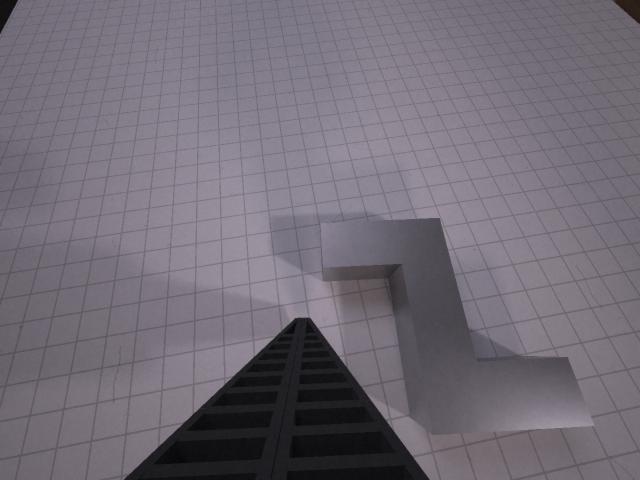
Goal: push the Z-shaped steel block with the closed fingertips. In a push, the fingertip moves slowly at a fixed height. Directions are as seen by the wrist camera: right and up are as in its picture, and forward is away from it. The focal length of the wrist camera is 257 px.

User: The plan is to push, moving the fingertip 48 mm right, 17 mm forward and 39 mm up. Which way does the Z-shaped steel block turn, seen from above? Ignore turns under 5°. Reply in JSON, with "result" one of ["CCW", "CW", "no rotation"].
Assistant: {"result": "CW"}
